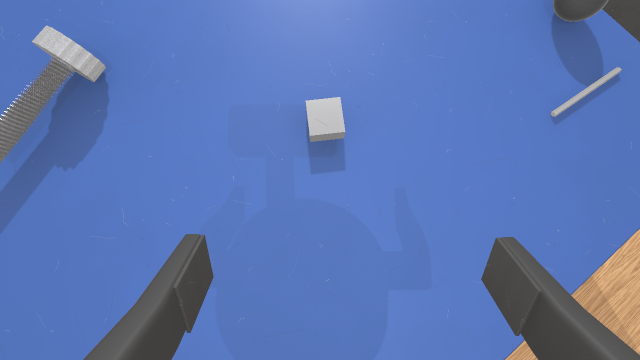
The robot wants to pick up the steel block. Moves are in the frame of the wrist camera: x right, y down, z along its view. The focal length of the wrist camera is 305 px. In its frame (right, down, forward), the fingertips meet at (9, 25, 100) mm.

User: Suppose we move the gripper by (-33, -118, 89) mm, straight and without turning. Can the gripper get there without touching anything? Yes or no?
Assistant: Yes

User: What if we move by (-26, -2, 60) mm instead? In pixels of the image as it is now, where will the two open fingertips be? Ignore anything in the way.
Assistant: (200, 224) and (374, 226)

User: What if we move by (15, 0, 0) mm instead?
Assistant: (256, 256) and (534, 259)

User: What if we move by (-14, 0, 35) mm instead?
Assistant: (206, 236) and (412, 238)

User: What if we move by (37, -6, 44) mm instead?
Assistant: (321, 220) and (513, 222)

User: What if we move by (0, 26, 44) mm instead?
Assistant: (243, 287) and (436, 289)
